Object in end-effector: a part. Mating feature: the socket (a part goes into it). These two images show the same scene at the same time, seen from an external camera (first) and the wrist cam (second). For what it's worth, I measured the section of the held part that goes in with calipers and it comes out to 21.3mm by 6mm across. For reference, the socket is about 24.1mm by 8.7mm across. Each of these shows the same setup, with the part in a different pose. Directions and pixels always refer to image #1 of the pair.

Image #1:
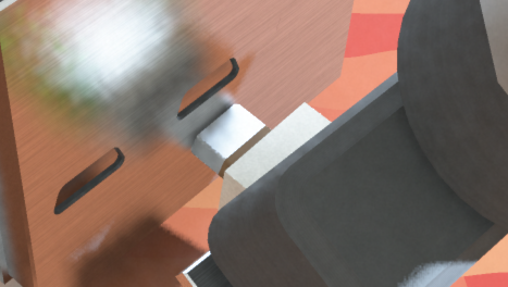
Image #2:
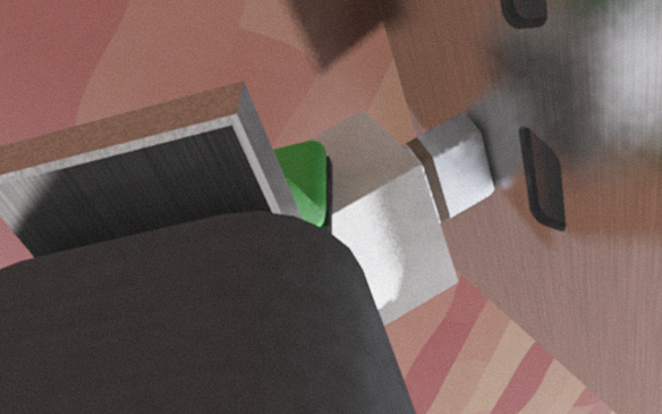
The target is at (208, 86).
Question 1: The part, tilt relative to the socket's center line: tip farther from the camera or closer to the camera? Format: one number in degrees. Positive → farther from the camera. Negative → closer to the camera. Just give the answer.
-5
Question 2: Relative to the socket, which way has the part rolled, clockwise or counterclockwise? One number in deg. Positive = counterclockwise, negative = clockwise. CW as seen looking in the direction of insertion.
+3
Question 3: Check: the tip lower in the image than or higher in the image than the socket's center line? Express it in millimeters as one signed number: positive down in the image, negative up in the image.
+8
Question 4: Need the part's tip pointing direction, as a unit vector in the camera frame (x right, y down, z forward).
[-0.68, -0.59, 0.44]
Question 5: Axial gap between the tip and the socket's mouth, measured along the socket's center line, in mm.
0 mm

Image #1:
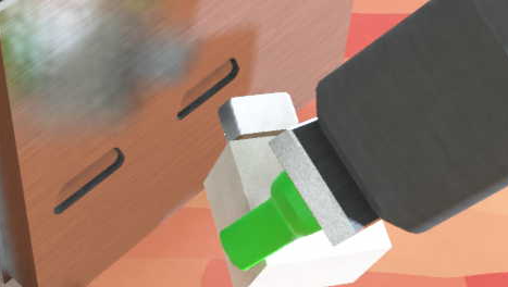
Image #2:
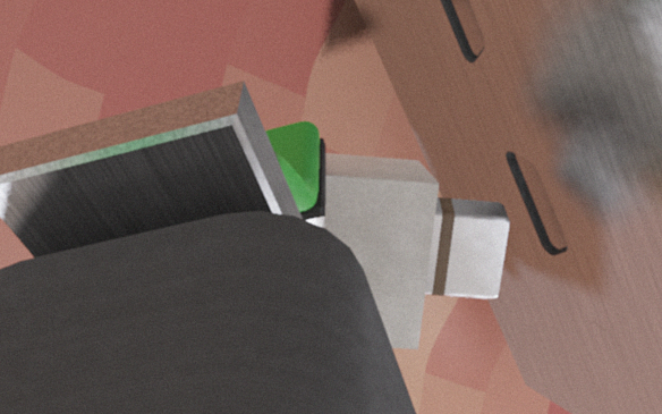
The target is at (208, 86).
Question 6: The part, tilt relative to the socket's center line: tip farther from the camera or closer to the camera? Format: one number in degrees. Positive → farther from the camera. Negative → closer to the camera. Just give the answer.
+6
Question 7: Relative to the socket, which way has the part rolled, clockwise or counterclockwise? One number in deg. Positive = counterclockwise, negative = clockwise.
-5
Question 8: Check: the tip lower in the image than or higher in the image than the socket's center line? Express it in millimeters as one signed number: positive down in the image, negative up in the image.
-4
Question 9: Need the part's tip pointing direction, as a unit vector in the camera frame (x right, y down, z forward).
[-0.20, -0.87, 0.45]
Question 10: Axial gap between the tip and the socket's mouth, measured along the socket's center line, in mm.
12 mm

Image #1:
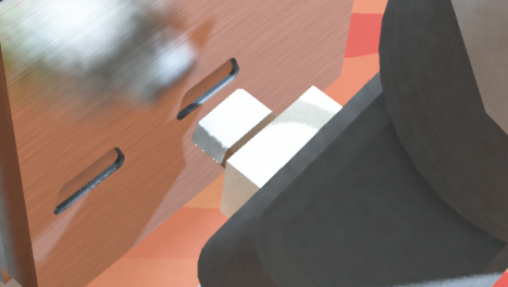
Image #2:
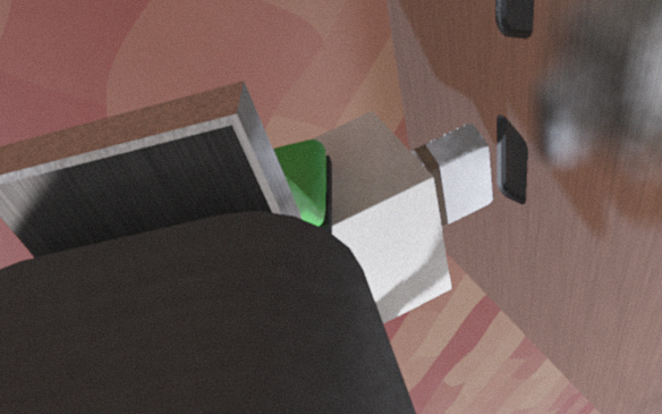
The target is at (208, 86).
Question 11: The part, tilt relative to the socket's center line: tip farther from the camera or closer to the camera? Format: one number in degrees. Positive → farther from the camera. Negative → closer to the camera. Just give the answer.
-4
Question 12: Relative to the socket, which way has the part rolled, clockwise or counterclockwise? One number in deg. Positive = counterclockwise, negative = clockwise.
+4
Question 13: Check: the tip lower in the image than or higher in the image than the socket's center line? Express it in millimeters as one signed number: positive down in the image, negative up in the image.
+4
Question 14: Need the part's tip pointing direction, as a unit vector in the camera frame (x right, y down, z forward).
[-0.68, -0.58, 0.45]
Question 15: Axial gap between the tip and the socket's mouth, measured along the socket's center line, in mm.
8 mm

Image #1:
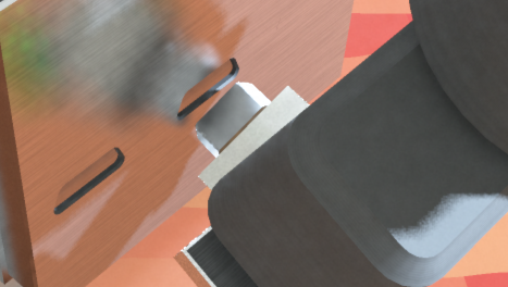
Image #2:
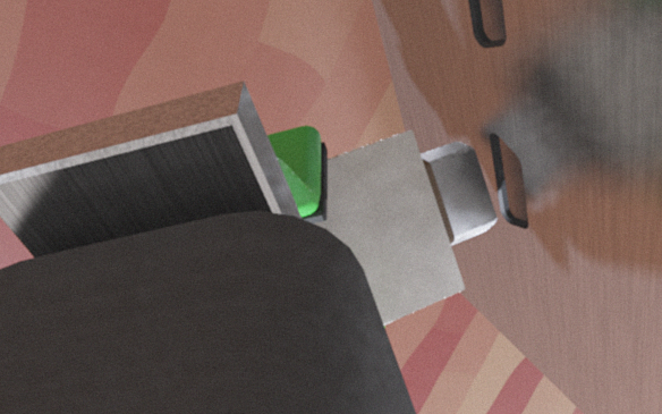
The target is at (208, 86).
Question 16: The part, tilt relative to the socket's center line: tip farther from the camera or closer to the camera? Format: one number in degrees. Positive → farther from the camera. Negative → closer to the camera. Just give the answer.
+5
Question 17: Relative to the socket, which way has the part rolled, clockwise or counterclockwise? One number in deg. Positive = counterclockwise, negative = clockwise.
+32
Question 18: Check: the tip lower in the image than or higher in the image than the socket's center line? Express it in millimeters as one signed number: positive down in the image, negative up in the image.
+3
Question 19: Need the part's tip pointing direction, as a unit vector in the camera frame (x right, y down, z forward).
[-0.54, -0.61, 0.57]
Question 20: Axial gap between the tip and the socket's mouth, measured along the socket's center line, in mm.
4 mm

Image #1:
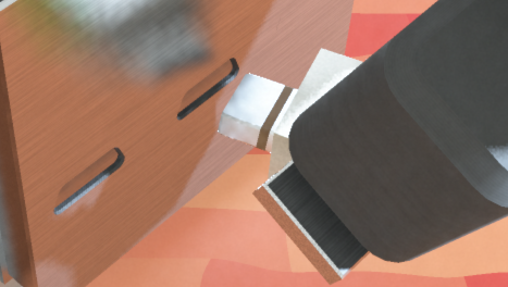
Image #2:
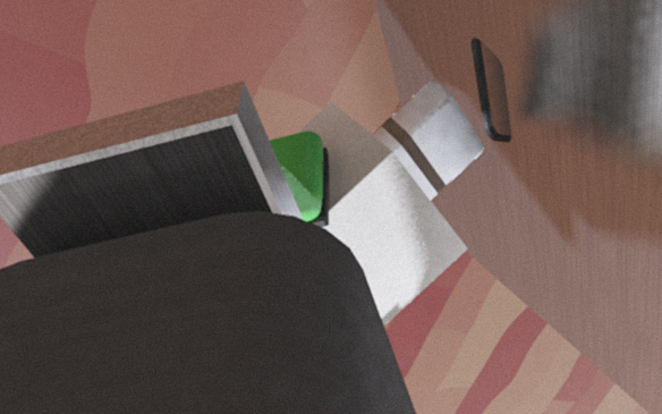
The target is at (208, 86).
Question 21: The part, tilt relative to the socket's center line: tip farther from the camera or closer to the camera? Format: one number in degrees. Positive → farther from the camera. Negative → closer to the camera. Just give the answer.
-11
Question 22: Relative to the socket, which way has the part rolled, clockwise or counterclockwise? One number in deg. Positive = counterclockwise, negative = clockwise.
0
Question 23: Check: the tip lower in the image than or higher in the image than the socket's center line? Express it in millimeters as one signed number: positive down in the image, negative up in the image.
-1
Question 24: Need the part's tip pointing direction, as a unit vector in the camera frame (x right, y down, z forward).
[-0.87, -0.33, 0.36]
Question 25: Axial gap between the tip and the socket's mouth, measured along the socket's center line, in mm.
9 mm
